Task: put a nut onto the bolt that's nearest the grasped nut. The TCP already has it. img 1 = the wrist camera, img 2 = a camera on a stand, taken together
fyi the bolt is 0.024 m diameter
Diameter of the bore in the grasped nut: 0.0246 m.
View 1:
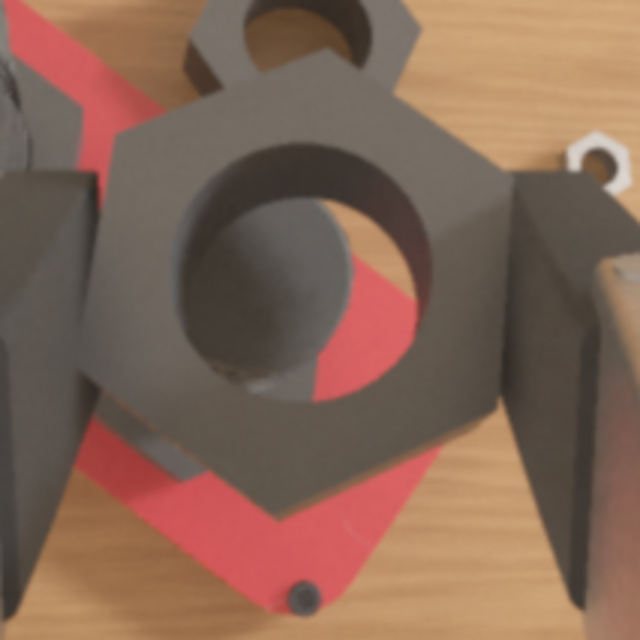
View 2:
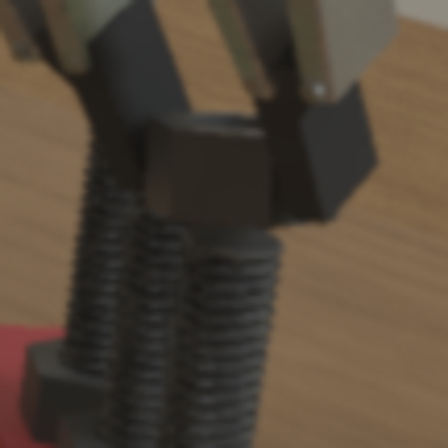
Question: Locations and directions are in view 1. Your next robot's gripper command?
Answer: Tilt the nut's tail end 8.7° right and 2.6° down in the image, pivoting on its bottom. Move the nut 4.4 mm left and 5.1 mm up in the image. Then push it straight on.
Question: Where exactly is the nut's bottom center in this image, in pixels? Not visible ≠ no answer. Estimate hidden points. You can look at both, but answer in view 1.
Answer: [302, 308]
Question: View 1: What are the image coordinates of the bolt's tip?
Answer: [254, 271]
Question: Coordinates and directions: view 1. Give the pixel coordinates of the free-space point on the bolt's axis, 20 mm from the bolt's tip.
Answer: [277, 239]
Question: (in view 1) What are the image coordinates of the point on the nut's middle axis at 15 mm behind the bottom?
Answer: [301, 280]
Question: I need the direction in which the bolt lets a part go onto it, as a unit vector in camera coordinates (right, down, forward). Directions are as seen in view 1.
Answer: [-0.21, 0.27, 0.94]
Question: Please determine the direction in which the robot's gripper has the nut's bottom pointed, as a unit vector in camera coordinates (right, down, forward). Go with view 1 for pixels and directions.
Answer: [-0.06, 0.32, 0.95]
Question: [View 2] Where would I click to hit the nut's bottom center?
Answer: [239, 212]
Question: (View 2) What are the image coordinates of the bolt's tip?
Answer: [234, 236]
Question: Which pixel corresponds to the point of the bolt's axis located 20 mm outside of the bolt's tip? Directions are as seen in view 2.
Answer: [246, 153]
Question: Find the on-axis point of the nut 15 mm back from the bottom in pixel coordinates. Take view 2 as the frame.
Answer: [243, 146]
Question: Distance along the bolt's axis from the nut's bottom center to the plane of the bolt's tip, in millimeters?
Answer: 7.9 mm
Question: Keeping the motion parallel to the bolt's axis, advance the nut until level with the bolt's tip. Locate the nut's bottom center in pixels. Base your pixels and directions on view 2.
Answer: [234, 245]
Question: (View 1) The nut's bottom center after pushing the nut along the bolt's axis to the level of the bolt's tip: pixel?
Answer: [291, 318]
